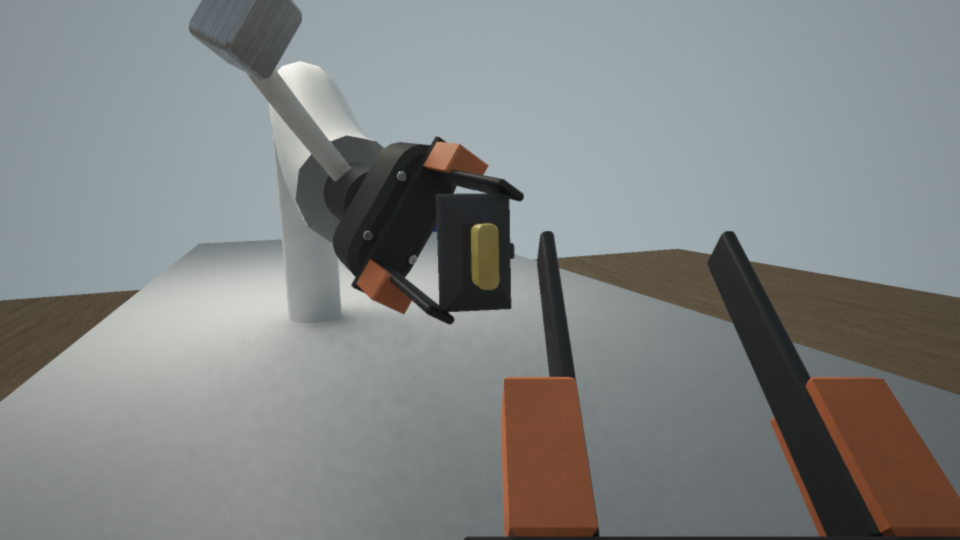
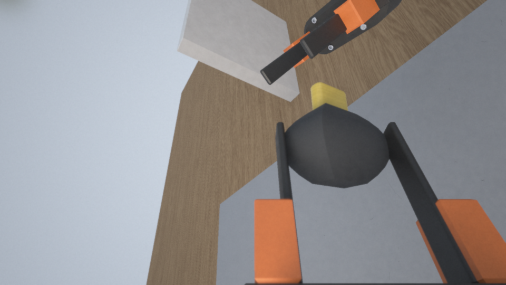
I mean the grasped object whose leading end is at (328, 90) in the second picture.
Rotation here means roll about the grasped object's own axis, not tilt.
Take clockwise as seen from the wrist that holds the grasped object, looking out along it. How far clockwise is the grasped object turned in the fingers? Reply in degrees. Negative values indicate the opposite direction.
31
